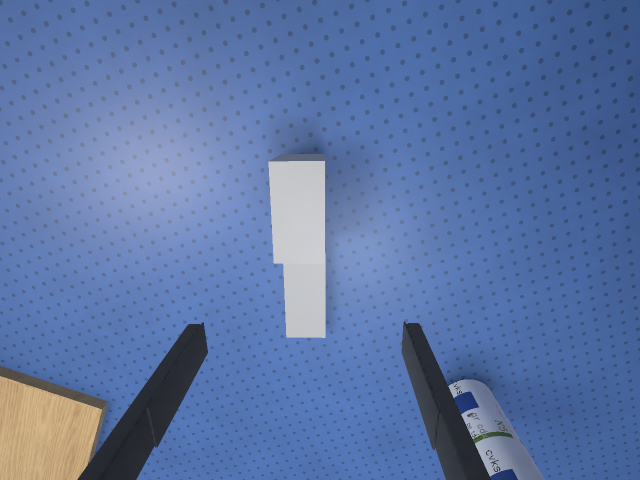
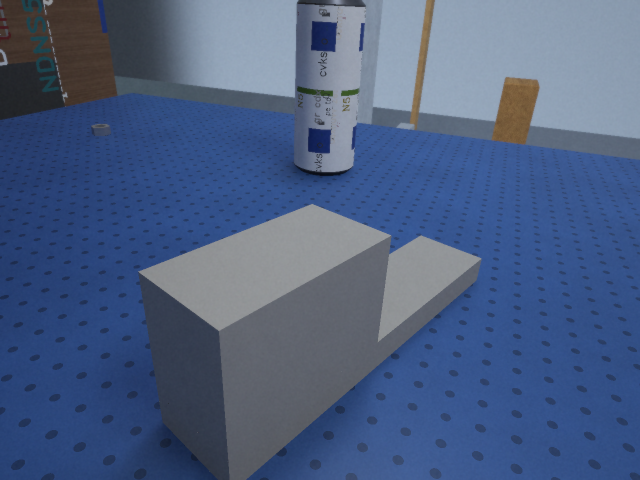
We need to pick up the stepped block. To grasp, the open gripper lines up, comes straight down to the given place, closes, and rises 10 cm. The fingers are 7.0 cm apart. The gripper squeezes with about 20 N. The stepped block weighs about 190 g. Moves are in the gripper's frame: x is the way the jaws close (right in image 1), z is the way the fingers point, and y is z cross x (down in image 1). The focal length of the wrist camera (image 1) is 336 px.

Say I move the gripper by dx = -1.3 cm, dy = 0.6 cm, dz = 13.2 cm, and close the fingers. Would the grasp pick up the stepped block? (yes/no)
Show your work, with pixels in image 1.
Open fingertips: (252, 238) and (347, 236)
Their height above the table: 5.1 cm
Way in: clear.
The fingers overlap it by 0.9 cm from their tips.
Width at the pads: 3.6 cm
Once gripped, the pads press on it head-on.
Weight: about 190 g
Center of mass: (302, 227), 0.1 cm horizontally from the middle of where it's gripped
The pads can hold that.
Answer: yes

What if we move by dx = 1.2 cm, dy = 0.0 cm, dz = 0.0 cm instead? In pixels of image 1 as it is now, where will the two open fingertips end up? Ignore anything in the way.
(240, 337) and (437, 336)

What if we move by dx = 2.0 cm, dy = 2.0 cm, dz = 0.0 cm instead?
(264, 382) and (452, 383)

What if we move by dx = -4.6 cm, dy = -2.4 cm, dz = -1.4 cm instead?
(29, 296) and (258, 295)

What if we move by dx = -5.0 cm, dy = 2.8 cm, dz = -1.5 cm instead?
(57, 431) and (257, 432)
